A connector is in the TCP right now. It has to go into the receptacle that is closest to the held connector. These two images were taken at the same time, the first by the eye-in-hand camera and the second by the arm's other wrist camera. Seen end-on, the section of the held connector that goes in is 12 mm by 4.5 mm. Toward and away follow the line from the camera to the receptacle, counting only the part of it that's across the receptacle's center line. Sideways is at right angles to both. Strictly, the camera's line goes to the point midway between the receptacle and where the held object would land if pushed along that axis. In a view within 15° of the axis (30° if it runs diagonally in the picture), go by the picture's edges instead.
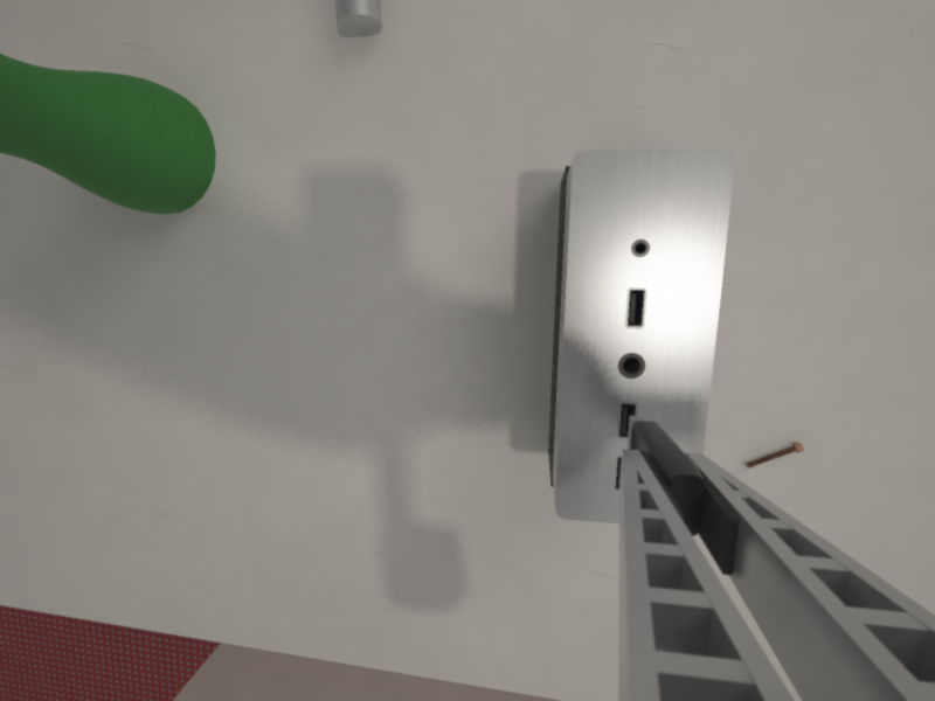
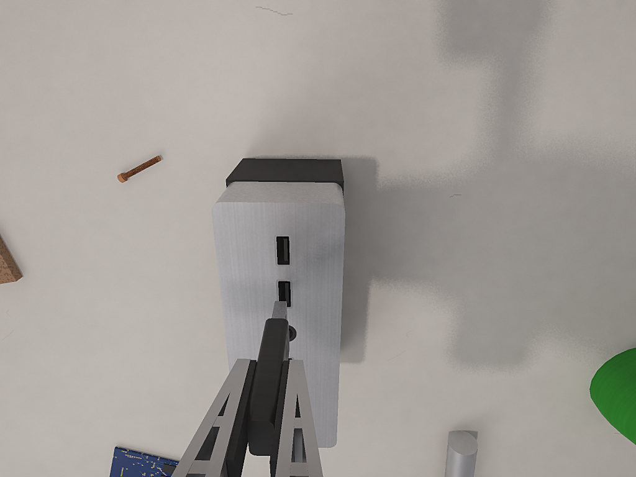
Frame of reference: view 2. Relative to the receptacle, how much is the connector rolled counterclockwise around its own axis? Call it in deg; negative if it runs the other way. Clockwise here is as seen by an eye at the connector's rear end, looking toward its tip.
0
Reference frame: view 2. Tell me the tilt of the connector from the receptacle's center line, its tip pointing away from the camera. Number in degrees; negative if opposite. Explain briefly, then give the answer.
If it were straight, the connector would be seen about 36° from end-on
It's seen about 39° from end-on
Its rear end leans 39 - 36 = 3° away from the camera, so its tip points towards the camera
So: -3
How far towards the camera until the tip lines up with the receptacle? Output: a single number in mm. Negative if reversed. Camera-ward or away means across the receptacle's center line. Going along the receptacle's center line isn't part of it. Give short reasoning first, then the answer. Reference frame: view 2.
View 2: tip at (281, 313), receptacle at (284, 294)
View 1: tip at (635, 434), receptacle at (627, 420)
Let g be the gap along the axis, d the offset away from view 2's camera, and s the offset to the right in view 2
s ≈ 0.0 mm
In view 2 it looks 7.4 mm out along the axis: 0.55 g + 0.84 d = 7.4
In view 1 it looks 4.8 mm out along the axis: 0.36 g - 0.69 d - 0.63 s = 4.8
Solving: g = 13.4 mm, d = 0.0 mm
So: 0.0
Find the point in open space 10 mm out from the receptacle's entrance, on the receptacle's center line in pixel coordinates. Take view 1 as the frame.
(633, 430)
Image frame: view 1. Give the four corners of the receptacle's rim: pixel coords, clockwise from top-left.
(621, 403), (636, 404), (633, 438), (619, 437)
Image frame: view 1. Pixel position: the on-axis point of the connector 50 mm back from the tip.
(682, 501)
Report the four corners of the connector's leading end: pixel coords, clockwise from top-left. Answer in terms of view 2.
(274, 300), (286, 300), (287, 326), (276, 326)
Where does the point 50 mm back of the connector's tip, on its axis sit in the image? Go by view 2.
(262, 431)
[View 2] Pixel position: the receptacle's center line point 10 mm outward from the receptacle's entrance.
(282, 308)
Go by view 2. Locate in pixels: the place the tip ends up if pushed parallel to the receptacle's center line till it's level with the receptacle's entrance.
(284, 294)
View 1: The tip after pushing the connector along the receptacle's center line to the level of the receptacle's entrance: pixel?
(627, 420)
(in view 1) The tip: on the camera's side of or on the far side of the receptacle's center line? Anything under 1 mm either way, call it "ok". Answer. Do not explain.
ok
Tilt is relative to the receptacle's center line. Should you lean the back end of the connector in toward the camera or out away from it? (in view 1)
away
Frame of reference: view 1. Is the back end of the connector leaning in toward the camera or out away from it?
toward
